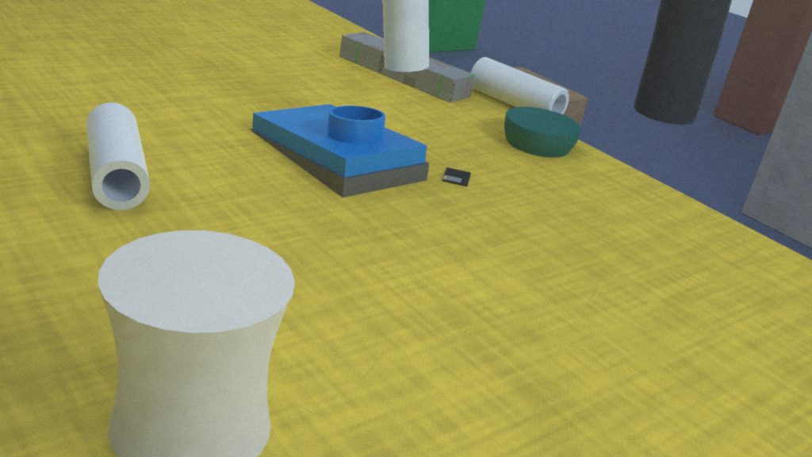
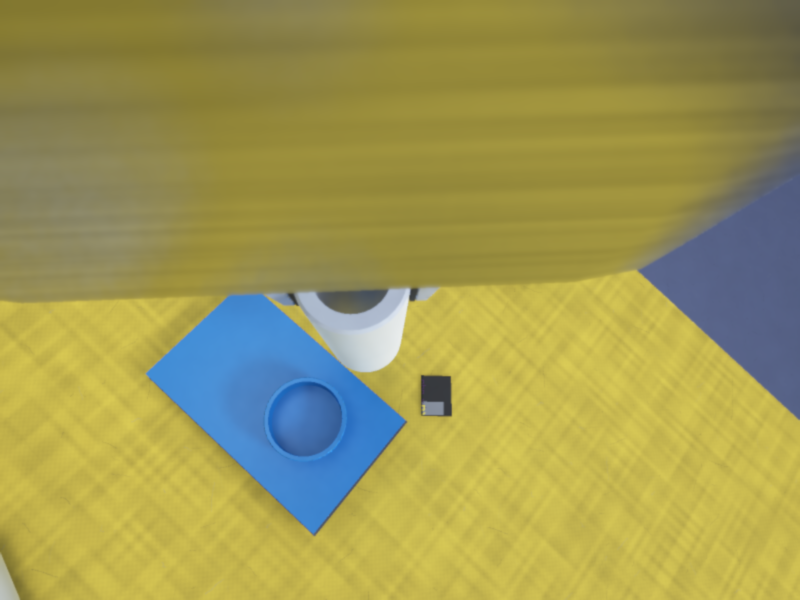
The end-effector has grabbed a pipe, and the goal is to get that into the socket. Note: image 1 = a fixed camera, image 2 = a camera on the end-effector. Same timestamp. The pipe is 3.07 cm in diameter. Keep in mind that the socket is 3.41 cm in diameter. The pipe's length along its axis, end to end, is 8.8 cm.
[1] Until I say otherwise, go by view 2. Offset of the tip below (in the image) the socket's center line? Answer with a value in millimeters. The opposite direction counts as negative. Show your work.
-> Tip at [365, 336], socket at [305, 418]
Gap along the axis ≈ 28.7 mm
Pushed straight in, it lands at [362, 350]
Its miss has a component of 68.1 px toward the top of the picture
Scale that way ≈ 2.1 px/mm
Offset = 68.1 / 2.1 = 32.4 mm
Answer: -32.4
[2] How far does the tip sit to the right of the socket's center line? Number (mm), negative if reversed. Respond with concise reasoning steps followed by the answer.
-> Tip at [365, 336], socket at [305, 418]
Gap along the axis ≈ 28.7 mm
Pushed straight in, it lands at [362, 350]
Its miss has a component of 54.5 px to the right
Scale that way ≈ 2.1 px/mm
Offset = 54.5 / 2.1 = 26.0 mm
Answer: 26.0
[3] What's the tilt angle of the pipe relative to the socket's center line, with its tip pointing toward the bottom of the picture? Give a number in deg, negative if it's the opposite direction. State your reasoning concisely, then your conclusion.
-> Tip at [365, 336]
50 mm back along its center line: [359, 309]
If it were straight, that would be at [374, 300]
The difference has a component of 9.3 px toward the bottom of the picture
At about 2.85 px/mm, that's 9.3 / 2.85 = 3.3 mm
Its back end leans asin(3.3 / 50) = 4° that way, so its tip points toward the top of the picture
Answer: -4
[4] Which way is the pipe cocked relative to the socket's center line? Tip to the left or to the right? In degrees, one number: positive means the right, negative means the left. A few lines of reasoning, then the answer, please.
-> Tip at [365, 336]
50 mm back along its center line: [359, 309]
If it were straight, that would be at [374, 300]
The difference has a component of 14.4 px to the left
At about 3.0 px/mm, that's 14.4 / 3.0 = 4.8 mm
Its back end leans asin(4.8 / 50) = 6° that way, so its tip points to the right
Answer: 6
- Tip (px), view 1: [406, 66]
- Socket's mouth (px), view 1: [357, 112]
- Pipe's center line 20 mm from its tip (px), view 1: [406, 37]
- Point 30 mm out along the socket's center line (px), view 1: [360, 68]
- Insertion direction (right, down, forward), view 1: [-0.09, 0.92, 0.39]
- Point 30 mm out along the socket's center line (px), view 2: [300, 412]
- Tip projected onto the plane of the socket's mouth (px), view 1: [403, 106]
